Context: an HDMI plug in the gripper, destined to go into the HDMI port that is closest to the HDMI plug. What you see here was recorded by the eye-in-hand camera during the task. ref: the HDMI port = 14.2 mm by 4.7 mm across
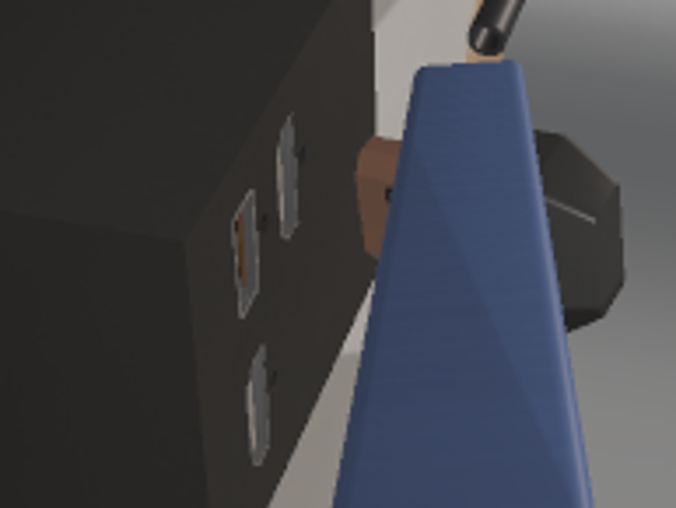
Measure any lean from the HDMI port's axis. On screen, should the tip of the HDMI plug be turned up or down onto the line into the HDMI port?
down
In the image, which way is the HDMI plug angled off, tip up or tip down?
Tip up
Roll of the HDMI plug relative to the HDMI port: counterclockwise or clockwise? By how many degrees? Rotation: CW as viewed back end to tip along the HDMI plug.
2 degrees clockwise
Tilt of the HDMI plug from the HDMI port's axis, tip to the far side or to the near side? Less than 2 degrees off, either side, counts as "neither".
Far side
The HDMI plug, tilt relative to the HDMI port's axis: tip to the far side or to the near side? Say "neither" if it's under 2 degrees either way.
Far side
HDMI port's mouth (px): (286, 182)
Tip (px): (368, 201)
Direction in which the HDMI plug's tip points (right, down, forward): [-0.91, -0.12, 0.39]
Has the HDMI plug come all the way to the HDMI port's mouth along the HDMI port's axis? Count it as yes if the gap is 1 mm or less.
No
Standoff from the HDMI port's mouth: 9.1 mm
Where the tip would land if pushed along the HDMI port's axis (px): (287, 188)
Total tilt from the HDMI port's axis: 12 degrees
